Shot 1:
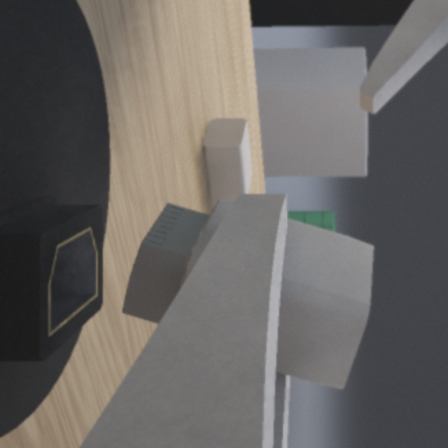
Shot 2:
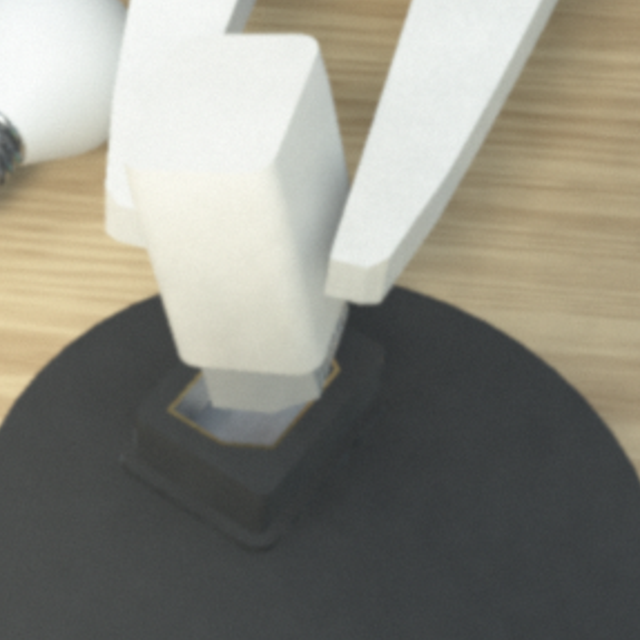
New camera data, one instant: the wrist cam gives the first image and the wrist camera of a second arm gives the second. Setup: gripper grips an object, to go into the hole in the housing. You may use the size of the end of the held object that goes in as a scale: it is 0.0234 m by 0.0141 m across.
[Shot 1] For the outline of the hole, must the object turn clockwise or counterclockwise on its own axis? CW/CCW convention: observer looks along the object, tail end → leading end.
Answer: Clockwise

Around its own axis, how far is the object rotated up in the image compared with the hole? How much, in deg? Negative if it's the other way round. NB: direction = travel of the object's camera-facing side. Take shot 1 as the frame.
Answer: -19

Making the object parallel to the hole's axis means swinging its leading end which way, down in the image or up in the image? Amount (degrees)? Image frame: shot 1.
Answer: Down, 16°

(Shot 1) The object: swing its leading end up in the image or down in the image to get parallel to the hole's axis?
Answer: Down

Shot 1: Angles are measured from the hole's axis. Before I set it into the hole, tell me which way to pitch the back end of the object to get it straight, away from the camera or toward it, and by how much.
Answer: Toward the camera by 5°

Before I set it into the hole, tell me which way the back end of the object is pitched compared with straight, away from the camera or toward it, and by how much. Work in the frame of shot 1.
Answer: Away from the camera by 5°

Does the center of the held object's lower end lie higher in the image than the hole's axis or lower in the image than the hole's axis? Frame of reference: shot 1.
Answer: Higher

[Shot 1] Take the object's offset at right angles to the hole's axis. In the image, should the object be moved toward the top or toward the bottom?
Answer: Bottom

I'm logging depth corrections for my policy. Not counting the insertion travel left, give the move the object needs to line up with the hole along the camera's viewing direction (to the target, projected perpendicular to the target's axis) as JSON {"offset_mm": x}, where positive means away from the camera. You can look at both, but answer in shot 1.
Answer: {"offset_mm": -1.4}

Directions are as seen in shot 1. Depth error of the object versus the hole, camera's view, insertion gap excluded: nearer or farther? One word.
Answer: farther
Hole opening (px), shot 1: [75, 274]
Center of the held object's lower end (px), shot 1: [148, 250]
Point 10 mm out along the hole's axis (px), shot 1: [123, 275]
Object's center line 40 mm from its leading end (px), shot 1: [334, 306]
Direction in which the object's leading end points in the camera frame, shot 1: [-0.96, -0.28, 0.02]
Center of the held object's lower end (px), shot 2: [285, 350]
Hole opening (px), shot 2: [261, 381]
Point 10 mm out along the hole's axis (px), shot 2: [266, 341]
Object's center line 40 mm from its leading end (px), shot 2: [229, 132]
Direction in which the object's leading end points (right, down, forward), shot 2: [0.29, 0.71, 0.64]
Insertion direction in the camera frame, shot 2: [0.05, 0.62, 0.79]
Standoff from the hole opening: 14.4 mm
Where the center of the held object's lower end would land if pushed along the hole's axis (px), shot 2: [276, 408]
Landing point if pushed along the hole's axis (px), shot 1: [79, 250]

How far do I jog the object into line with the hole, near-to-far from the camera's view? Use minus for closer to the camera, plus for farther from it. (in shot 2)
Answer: +4.3 mm

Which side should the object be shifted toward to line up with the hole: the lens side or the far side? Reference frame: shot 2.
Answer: the far side
